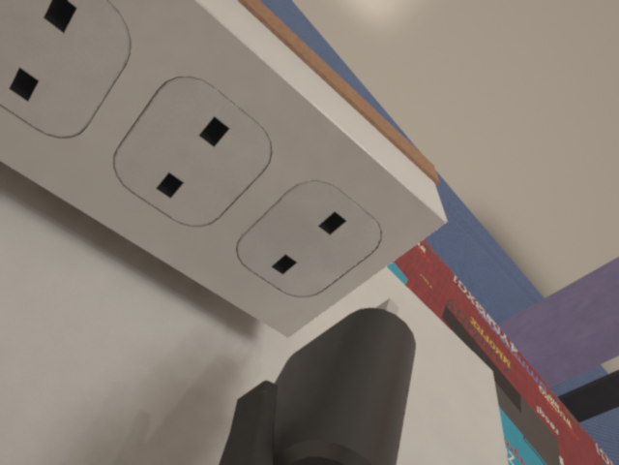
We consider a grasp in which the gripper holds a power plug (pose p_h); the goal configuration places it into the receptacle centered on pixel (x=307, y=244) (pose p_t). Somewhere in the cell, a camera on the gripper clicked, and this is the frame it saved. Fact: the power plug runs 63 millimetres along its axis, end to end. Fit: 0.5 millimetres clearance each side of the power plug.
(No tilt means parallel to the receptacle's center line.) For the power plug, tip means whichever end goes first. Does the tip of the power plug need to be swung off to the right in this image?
No.

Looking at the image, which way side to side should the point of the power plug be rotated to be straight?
Left

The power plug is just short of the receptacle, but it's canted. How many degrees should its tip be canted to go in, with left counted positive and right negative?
+14.7°

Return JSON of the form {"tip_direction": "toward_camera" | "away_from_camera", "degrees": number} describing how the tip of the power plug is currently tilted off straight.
{"tip_direction": "away_from_camera", "degrees": 14.6}

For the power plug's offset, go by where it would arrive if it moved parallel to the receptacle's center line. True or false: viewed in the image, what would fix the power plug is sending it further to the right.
False

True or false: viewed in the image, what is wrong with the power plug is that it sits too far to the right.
True

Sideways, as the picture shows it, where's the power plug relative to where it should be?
Too far right

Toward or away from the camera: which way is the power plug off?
Away from the camera

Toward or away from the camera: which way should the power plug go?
Toward the camera
